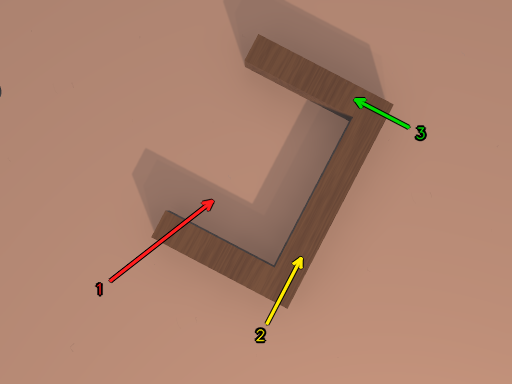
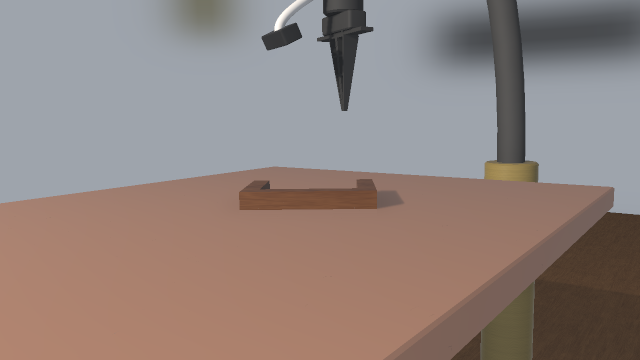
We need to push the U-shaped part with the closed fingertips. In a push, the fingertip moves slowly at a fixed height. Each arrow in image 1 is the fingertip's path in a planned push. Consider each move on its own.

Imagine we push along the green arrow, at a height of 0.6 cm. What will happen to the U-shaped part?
It slides, and turns counterclockwise by about 15° (seen from above).

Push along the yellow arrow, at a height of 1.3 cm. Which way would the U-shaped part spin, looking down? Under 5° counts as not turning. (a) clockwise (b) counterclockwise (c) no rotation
b
